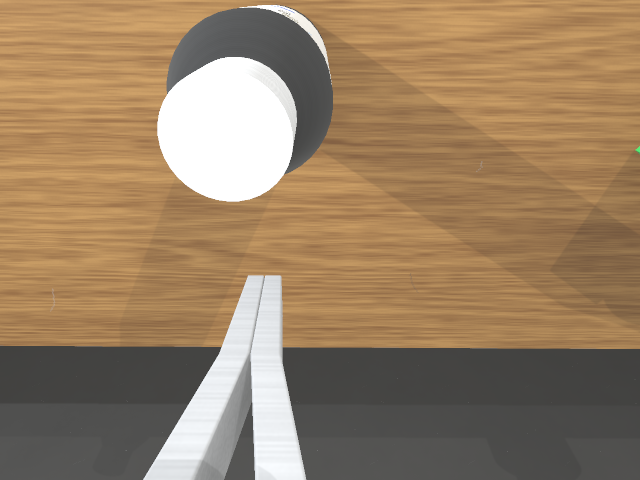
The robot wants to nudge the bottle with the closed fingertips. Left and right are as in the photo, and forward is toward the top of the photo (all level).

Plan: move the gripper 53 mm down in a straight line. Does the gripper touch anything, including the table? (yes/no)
no
